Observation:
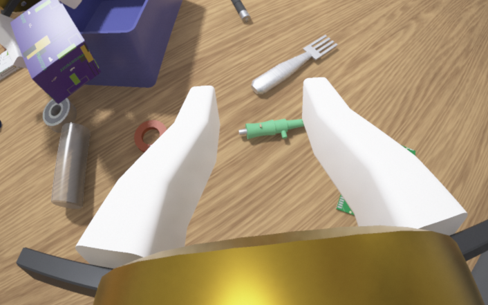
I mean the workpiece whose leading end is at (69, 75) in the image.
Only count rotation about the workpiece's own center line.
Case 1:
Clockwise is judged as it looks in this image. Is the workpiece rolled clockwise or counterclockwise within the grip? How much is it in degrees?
Clockwise, 26.6 degrees

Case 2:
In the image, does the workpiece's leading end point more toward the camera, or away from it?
Toward
